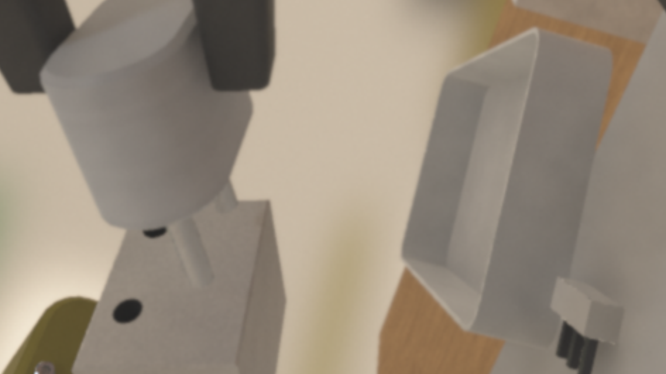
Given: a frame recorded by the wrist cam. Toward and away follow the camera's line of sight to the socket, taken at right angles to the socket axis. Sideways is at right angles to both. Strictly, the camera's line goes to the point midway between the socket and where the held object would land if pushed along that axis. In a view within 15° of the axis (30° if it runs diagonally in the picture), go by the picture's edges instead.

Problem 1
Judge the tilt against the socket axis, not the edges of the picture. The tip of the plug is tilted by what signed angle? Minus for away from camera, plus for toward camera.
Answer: +12°

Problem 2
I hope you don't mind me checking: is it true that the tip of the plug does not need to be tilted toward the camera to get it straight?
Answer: Yes

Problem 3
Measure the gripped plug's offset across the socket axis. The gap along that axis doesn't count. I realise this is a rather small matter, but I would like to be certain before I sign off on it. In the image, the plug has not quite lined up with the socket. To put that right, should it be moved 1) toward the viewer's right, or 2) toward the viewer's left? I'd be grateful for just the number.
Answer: 2

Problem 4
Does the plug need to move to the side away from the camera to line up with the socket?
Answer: Yes

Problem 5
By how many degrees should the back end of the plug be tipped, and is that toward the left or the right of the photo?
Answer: 5°, toward the right.
